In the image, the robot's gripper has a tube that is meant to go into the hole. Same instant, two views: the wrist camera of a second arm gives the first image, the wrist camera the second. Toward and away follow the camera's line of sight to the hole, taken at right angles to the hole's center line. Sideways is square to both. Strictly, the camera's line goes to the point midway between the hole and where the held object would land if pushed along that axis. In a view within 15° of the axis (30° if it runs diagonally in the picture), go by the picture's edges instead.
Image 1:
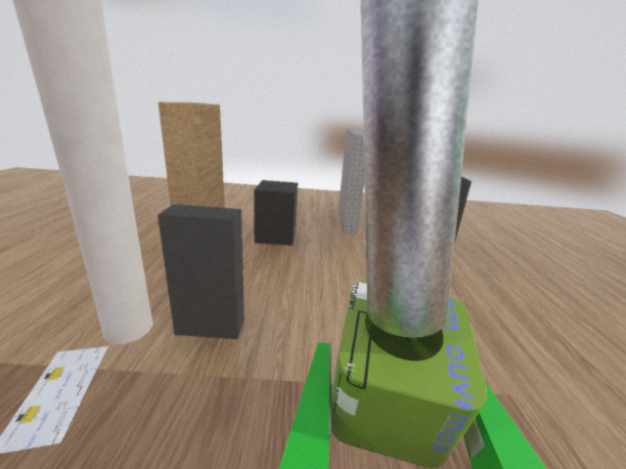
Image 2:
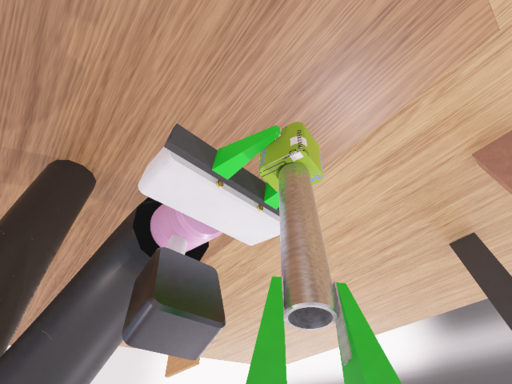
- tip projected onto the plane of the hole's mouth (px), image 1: (402,320)
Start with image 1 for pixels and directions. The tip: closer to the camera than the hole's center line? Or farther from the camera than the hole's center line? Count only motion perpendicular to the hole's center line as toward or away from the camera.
farther
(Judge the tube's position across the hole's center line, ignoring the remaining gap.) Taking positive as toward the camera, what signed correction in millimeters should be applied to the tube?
+1.6 mm
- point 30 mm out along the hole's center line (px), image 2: (292,222)
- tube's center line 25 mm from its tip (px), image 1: (409,194)
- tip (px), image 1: (405,311)
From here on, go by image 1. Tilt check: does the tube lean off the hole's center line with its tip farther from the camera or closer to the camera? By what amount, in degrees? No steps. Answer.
6° closer
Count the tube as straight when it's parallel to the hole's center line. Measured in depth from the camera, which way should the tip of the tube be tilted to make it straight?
Away from the camera
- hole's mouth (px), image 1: (403,326)
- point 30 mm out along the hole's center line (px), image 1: (444,197)
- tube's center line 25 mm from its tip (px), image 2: (297,208)
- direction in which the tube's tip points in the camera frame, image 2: [0.05, -0.61, 0.79]
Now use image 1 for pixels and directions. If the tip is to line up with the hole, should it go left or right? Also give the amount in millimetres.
0.5 mm right
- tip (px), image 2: (294,176)
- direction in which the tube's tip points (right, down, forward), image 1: [0.08, 0.92, 0.38]
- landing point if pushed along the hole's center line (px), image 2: (293,172)
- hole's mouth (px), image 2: (291,173)
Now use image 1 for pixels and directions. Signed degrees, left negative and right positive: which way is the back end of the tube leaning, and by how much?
-12°
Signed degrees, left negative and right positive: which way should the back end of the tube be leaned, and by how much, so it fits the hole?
+12°
